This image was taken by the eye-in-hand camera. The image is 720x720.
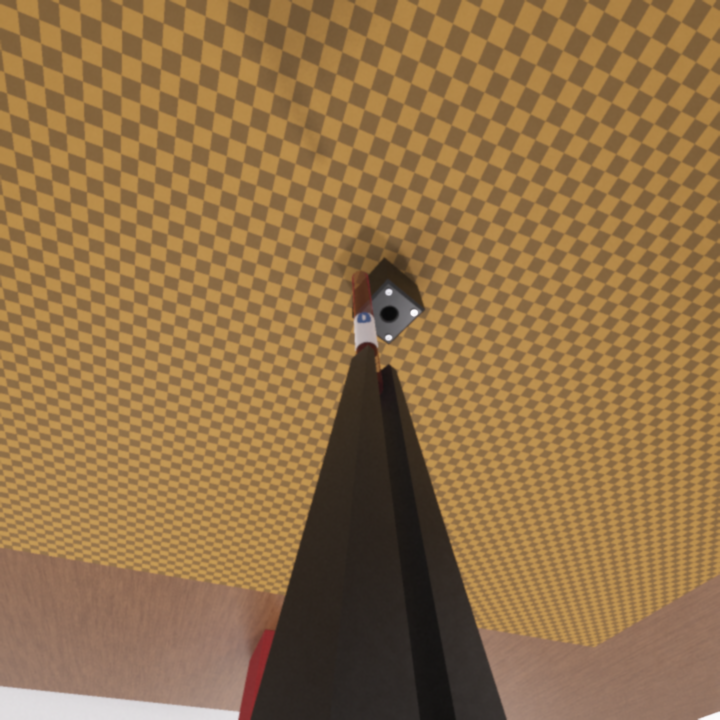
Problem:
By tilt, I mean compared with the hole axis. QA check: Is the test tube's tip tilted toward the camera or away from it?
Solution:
The tip is tilted 3° toward the camera.
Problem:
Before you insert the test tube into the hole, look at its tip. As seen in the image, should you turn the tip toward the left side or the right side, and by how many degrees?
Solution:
The right side, 2 degrees
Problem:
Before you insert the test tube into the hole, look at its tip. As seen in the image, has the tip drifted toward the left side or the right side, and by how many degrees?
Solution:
The left side, 2 degrees
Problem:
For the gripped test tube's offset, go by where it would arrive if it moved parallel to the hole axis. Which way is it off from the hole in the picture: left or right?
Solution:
Left
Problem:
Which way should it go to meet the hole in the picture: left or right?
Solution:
Right
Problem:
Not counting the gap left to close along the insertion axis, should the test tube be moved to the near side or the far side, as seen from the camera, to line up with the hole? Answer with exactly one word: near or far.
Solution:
far
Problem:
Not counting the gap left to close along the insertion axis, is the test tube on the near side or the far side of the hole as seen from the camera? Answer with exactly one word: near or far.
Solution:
near
